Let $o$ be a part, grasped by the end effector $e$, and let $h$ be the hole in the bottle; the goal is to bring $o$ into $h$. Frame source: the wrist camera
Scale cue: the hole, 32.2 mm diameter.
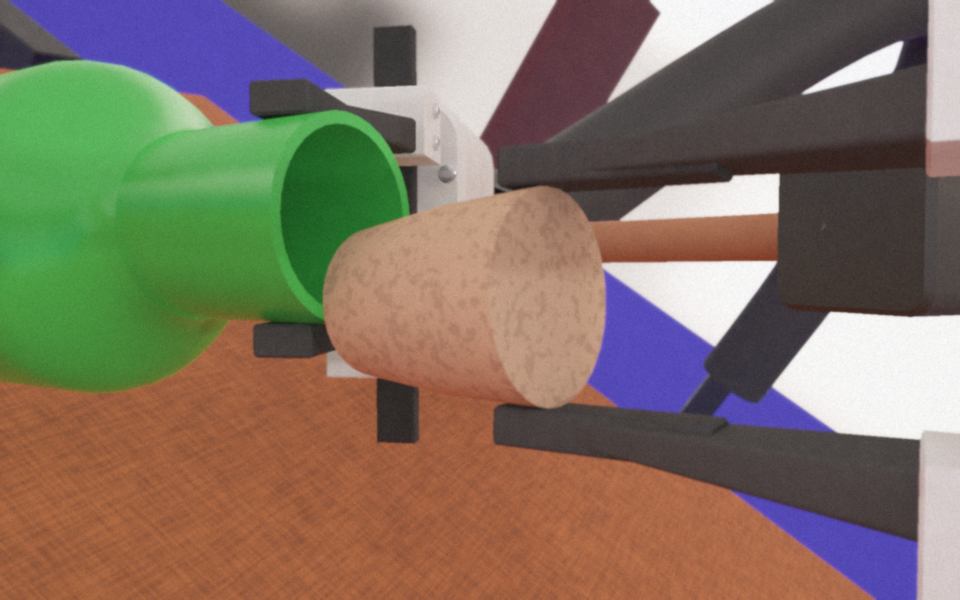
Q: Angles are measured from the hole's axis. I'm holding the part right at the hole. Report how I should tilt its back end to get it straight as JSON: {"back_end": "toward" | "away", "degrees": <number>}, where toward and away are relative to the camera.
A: {"back_end": "away", "degrees": 7}
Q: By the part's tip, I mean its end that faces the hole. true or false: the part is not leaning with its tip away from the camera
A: false
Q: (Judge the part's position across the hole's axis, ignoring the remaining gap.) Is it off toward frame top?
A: No
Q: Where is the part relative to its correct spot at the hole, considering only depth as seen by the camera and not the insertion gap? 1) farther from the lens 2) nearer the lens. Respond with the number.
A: 1
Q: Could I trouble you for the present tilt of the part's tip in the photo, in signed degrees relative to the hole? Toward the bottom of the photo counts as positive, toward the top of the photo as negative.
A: +3°
